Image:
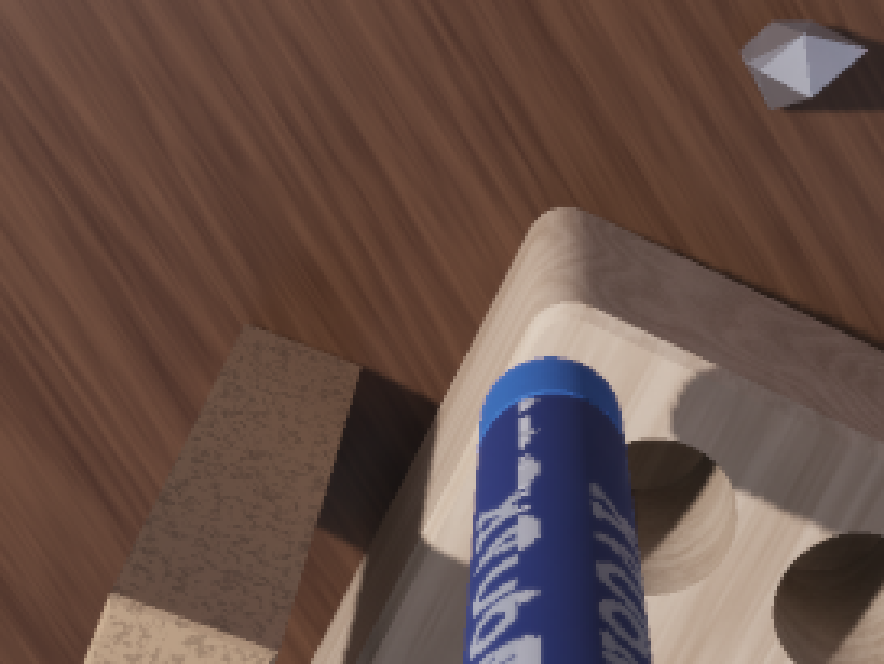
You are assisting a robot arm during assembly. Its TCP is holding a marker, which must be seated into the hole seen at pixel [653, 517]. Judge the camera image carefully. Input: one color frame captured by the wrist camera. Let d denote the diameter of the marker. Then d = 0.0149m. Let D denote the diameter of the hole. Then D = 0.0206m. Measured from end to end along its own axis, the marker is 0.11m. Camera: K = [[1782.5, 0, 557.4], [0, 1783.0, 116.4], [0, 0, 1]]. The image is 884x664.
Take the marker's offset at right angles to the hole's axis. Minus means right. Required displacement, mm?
-10.6 mm
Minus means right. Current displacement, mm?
10.6 mm
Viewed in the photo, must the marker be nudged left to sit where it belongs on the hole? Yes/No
No
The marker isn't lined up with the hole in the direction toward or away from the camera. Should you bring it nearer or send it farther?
Farther
